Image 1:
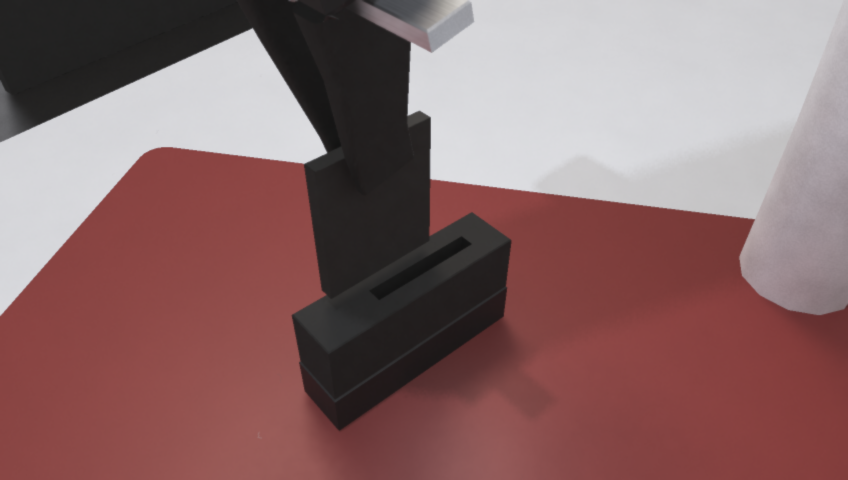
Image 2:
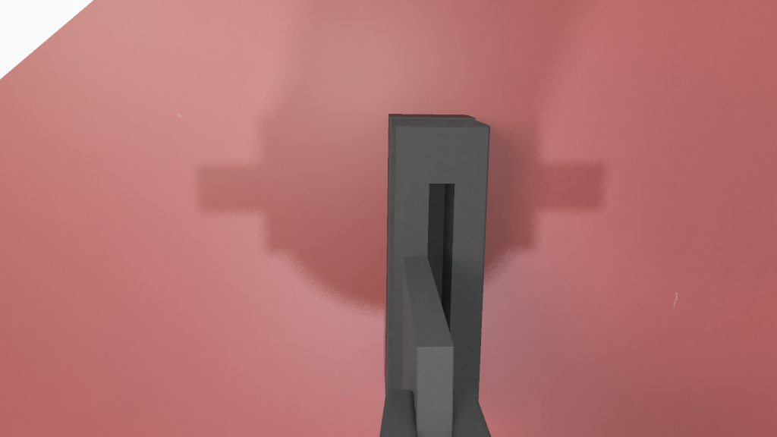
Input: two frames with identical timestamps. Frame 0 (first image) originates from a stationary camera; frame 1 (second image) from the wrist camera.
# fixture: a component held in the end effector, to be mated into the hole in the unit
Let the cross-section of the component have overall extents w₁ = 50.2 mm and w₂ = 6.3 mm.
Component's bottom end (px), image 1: (377, 264)
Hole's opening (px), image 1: (422, 266)
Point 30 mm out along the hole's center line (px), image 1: (422, 211)
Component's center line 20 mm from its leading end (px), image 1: (375, 227)
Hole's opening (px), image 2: (439, 276)
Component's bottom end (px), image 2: (414, 348)
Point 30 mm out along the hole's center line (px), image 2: (451, 313)
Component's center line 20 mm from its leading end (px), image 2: (419, 381)
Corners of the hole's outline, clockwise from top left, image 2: (429, 183), (454, 183), (448, 363), (424, 363)
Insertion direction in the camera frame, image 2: [-0.02, -0.20, 0.98]
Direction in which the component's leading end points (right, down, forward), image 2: [-0.02, -0.20, 0.98]
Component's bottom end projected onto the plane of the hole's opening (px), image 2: (413, 338)
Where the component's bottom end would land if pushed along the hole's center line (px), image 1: (378, 277)

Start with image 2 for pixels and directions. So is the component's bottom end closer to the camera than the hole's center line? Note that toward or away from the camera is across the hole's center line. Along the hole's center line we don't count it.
No

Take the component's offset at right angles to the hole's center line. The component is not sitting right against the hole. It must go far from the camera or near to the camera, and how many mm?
Near to the camera, by 16 mm.

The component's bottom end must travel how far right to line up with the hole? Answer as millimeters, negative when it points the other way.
+11

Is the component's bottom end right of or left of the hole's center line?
Left

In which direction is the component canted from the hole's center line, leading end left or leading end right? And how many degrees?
0°

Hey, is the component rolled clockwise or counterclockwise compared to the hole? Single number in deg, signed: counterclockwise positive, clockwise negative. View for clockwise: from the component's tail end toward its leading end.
+1

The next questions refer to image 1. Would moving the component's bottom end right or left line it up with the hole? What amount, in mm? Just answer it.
18 mm right

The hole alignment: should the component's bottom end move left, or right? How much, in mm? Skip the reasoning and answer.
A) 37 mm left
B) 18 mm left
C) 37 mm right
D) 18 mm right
D
